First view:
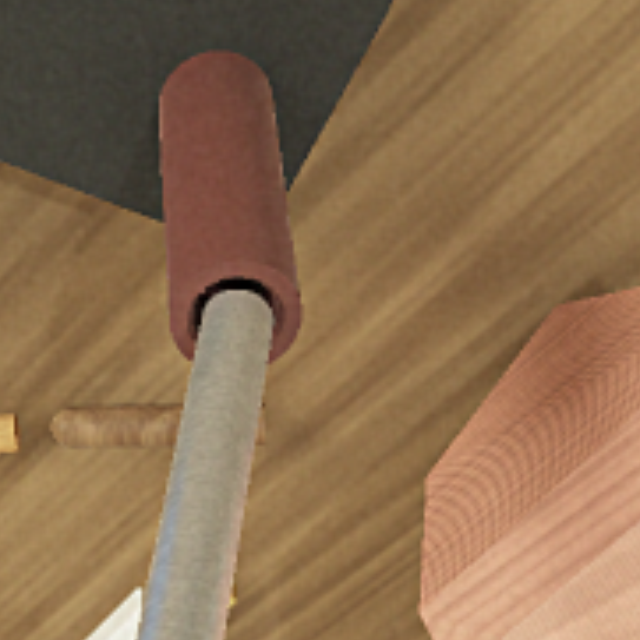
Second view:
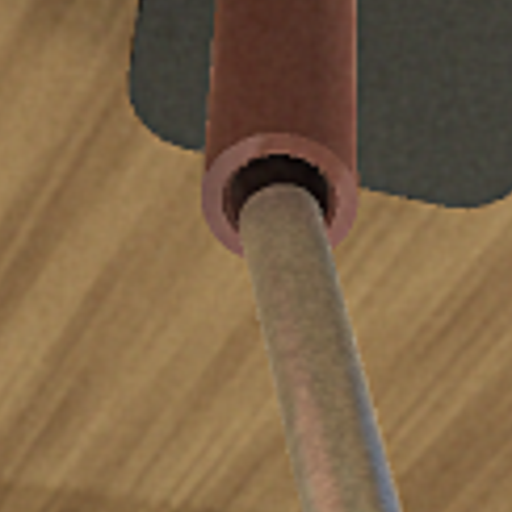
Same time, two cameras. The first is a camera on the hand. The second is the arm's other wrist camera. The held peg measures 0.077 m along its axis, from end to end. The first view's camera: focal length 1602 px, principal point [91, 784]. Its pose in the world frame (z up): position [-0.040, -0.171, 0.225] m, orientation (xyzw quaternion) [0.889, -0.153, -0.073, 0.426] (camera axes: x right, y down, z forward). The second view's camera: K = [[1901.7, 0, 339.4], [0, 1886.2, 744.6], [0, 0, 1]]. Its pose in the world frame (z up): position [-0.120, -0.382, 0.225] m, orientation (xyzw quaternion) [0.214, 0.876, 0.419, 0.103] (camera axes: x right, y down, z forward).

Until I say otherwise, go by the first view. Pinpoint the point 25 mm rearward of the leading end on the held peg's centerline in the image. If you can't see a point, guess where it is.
[213, 455]
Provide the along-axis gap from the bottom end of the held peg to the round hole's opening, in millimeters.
2
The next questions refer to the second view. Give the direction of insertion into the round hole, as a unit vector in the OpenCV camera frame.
[0.00, -0.78, 0.63]
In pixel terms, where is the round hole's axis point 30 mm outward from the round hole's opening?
[272, 399]
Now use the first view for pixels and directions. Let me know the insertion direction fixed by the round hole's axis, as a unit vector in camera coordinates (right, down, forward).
[0.00, -0.78, 0.63]
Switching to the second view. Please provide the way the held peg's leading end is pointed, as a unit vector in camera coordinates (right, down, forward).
[-0.16, -0.76, 0.63]
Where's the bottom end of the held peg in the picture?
[279, 220]
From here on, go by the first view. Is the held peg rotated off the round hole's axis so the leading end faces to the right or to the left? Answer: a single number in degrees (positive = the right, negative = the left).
9.2
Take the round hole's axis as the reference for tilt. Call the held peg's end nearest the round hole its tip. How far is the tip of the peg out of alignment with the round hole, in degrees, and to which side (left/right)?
9.2 degrees, right
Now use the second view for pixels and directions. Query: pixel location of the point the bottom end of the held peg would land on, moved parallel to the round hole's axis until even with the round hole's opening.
[280, 210]
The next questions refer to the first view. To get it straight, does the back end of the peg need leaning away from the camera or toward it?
Away from the camera
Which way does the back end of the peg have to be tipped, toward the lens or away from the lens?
Away from the lens
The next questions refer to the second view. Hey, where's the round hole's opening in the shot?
[279, 201]
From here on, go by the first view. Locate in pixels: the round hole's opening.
[235, 319]
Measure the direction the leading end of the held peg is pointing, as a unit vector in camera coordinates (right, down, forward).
[0.16, -0.76, 0.62]
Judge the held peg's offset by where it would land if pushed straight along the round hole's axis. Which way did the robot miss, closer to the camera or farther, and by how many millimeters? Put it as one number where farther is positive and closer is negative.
-1 mm
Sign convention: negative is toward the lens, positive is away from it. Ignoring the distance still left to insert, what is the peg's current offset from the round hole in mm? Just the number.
-1
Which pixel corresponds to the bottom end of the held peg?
[237, 320]
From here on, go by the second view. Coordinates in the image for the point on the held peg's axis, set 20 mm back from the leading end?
[310, 344]
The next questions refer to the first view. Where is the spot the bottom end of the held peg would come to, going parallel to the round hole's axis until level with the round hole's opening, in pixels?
[237, 311]
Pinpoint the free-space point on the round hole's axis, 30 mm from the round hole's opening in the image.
[251, 486]
